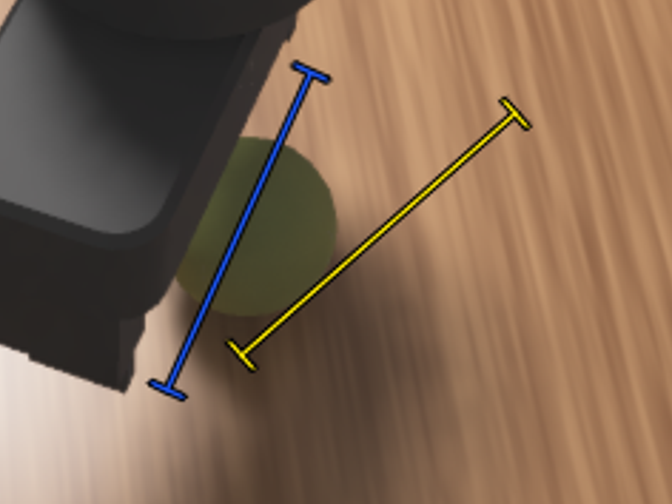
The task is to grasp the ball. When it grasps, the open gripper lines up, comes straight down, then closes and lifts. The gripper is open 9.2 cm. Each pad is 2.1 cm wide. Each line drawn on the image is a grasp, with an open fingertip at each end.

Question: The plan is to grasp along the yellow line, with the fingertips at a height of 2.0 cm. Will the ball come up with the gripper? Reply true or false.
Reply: false
